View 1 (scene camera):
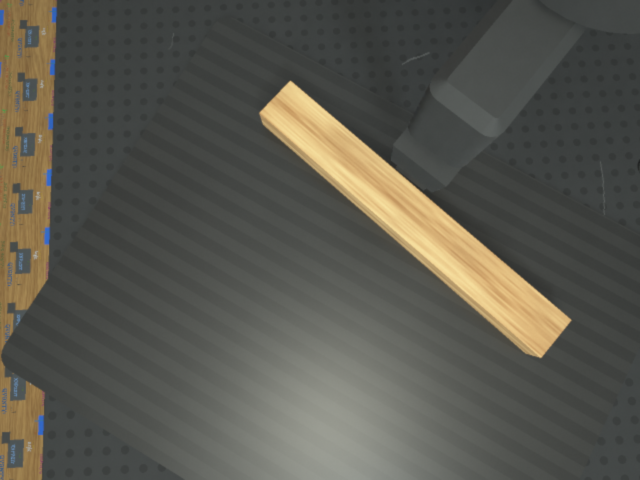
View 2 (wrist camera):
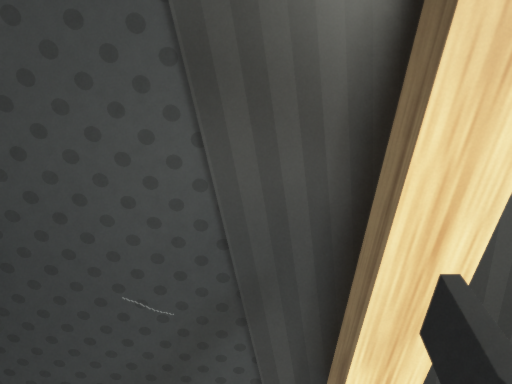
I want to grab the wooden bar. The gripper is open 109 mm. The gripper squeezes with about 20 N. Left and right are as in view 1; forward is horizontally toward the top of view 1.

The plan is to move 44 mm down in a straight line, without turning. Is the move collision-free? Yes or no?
No
